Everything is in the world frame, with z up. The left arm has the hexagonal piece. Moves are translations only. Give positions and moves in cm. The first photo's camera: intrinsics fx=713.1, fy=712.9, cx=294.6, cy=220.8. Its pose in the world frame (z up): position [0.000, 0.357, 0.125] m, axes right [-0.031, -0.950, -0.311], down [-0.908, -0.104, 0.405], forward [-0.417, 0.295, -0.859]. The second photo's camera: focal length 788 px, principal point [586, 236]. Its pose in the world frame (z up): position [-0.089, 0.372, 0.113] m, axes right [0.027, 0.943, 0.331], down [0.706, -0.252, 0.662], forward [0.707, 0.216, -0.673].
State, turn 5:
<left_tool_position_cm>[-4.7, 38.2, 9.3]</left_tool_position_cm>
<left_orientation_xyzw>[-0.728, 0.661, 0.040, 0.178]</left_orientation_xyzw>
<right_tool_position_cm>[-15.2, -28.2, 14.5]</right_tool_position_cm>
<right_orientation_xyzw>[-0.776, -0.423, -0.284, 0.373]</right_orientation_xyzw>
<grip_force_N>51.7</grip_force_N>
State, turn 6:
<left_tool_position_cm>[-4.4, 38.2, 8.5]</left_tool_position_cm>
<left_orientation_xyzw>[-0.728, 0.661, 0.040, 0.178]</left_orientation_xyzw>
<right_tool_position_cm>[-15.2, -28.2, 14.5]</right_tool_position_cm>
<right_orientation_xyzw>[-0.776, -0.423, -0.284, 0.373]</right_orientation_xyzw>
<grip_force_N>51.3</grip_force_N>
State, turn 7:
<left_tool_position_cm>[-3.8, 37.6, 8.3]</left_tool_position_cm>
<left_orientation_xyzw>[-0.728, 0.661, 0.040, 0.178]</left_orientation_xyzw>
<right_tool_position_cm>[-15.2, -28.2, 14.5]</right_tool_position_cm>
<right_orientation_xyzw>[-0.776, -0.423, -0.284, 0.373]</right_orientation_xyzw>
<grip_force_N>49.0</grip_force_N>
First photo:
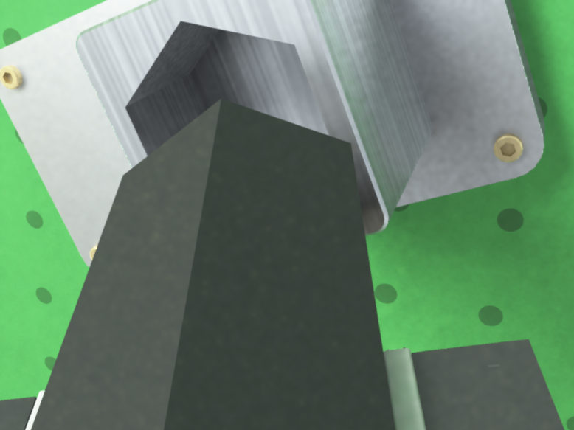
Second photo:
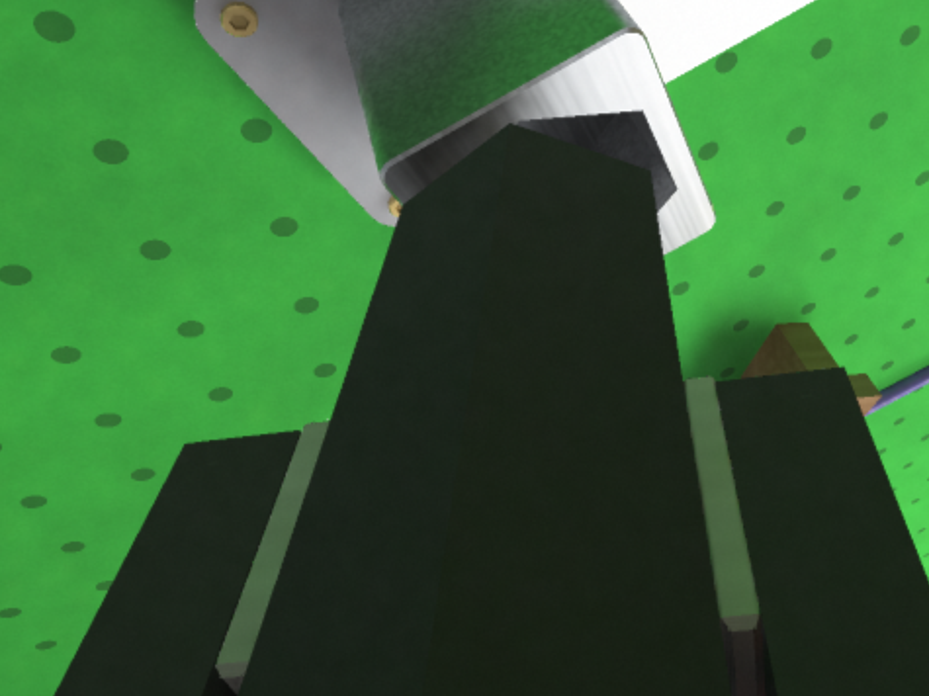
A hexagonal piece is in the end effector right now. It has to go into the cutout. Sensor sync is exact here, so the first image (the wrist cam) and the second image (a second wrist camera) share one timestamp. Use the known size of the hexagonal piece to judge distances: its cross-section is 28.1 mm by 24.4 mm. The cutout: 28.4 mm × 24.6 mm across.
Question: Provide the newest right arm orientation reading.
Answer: [-0.776, -0.423, -0.284, 0.373]
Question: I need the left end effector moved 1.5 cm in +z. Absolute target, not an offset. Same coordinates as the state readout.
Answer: [-3.8, 37.6, 9.8]
